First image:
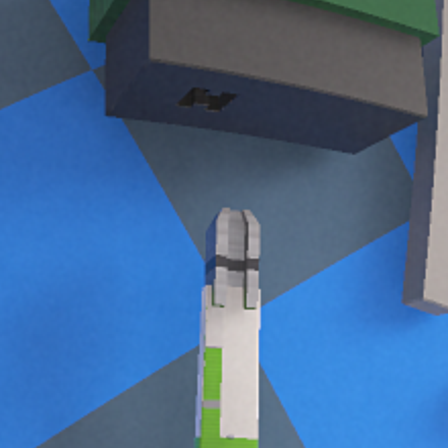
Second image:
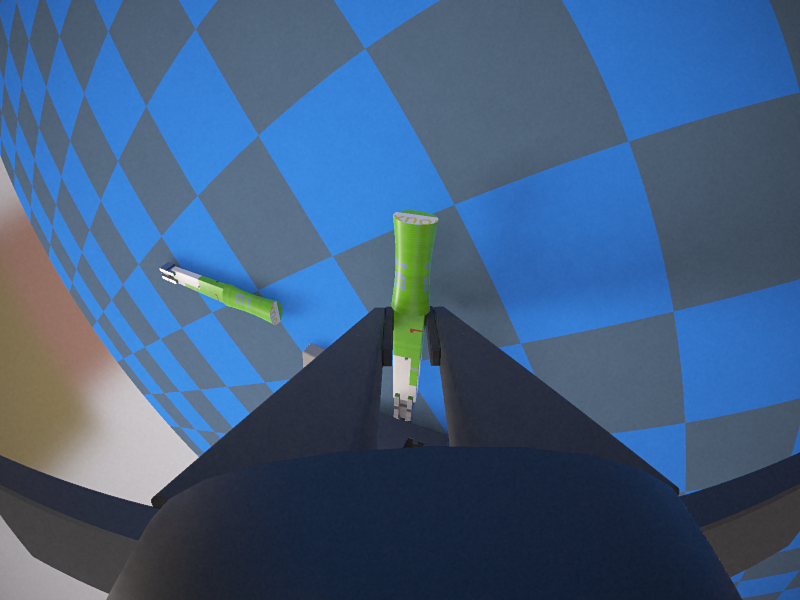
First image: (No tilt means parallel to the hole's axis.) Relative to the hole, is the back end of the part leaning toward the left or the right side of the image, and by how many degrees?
Toward the left side, 3 degrees

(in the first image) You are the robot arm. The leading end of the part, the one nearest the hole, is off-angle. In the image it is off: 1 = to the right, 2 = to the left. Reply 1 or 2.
1

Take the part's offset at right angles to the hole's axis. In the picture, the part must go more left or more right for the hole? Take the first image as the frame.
More left

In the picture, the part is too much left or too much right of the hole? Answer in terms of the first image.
Too much right

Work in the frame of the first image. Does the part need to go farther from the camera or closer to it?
Closer to the camera, by 3.0 mm.
